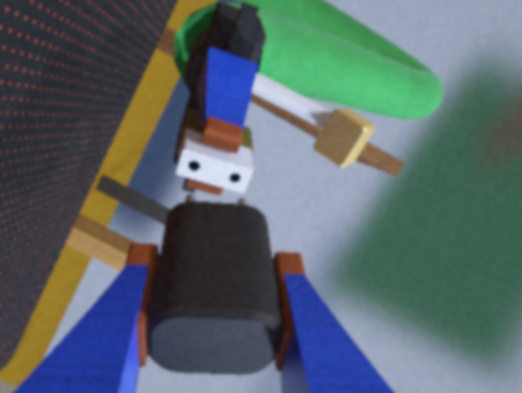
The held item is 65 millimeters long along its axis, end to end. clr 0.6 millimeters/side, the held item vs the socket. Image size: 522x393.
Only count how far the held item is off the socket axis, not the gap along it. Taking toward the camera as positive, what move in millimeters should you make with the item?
-6.8 mm

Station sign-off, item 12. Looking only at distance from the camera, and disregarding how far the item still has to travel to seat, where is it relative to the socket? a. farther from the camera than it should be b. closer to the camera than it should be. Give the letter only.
b

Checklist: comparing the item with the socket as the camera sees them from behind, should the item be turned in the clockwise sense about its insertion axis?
Yes

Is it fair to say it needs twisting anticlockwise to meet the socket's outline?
No

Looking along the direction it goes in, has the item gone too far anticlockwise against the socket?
Yes
